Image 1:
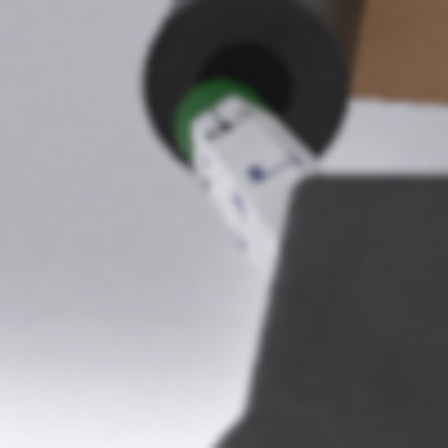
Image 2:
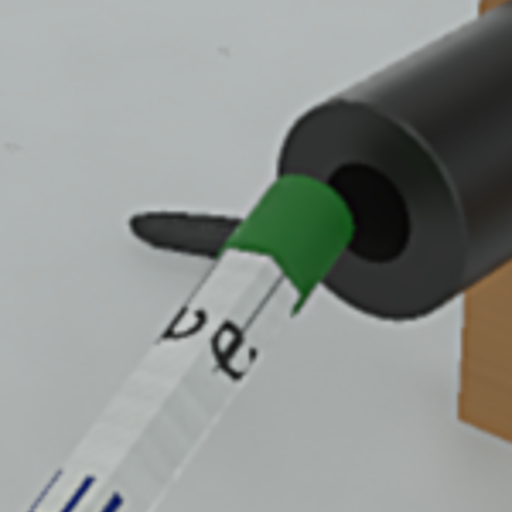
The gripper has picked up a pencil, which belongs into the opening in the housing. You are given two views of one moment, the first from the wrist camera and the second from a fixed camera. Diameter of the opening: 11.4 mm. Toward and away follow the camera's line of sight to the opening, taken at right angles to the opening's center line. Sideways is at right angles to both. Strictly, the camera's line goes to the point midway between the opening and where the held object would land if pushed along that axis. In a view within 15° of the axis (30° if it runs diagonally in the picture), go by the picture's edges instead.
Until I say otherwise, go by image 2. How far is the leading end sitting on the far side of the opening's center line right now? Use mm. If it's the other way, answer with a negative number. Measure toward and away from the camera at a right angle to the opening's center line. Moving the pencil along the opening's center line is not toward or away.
0
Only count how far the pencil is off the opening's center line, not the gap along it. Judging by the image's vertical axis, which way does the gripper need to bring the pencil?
Down
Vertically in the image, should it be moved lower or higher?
Lower
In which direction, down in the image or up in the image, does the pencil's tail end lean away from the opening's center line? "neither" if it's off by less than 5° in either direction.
Down
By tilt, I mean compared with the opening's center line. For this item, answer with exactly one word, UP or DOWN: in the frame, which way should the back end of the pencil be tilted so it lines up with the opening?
UP
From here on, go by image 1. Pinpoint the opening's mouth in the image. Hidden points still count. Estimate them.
[245, 88]
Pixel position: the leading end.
[218, 123]
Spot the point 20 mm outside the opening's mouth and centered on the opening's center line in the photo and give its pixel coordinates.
[225, 147]
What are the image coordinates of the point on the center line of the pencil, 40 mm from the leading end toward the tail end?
[272, 191]
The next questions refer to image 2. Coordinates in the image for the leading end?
[313, 208]
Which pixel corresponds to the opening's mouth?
[366, 213]
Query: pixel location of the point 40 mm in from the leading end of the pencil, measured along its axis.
[122, 470]
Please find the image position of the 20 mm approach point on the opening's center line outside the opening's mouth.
[246, 285]
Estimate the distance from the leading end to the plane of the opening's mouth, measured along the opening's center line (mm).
6 mm
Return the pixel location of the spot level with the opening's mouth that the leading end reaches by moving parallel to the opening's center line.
[349, 186]
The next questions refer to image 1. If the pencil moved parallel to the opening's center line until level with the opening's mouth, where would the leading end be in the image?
[224, 105]
